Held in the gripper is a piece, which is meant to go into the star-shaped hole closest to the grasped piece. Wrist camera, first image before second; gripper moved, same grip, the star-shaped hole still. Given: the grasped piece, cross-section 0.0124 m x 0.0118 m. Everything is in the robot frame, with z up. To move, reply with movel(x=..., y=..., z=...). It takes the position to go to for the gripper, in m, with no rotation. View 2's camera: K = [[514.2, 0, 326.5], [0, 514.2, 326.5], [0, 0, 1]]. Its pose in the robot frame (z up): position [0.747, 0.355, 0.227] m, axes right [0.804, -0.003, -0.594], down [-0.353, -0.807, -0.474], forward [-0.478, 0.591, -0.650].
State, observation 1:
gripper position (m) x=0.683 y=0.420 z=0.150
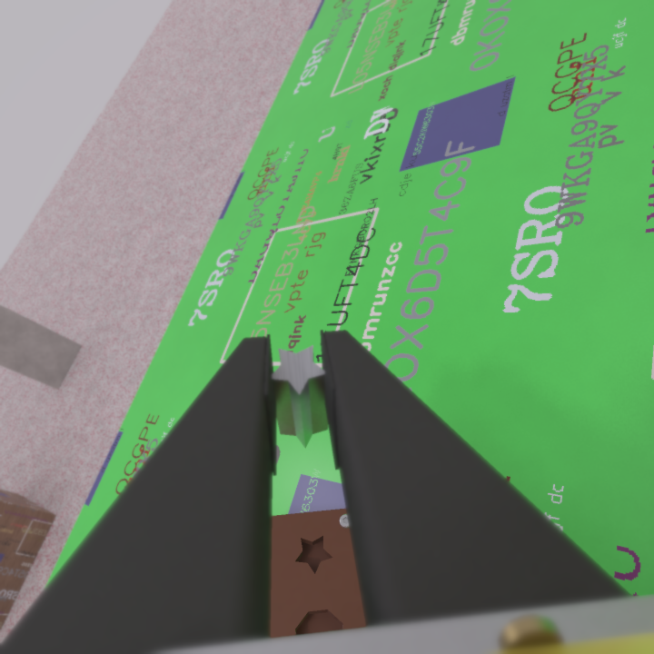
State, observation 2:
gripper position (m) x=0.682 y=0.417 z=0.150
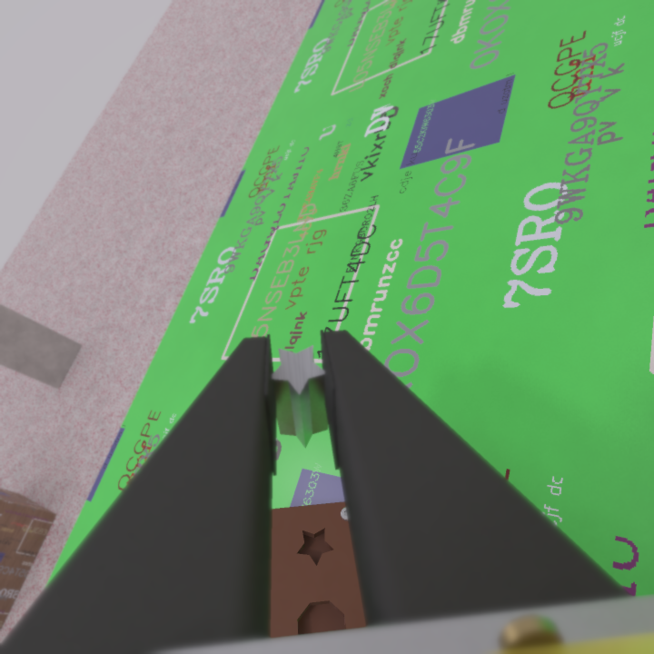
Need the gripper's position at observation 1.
x=0.683 y=0.420 z=0.150
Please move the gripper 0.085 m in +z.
movel(x=0.682, y=0.417, z=0.235)
